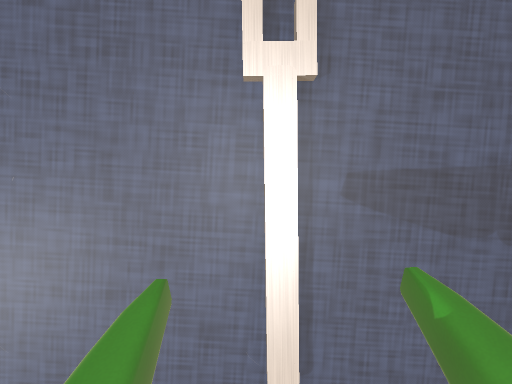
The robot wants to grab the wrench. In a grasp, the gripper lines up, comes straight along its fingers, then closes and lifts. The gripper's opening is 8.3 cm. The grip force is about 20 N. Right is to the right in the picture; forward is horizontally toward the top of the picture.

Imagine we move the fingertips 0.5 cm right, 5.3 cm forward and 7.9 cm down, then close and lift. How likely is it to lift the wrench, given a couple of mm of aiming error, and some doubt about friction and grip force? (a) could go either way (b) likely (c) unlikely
c
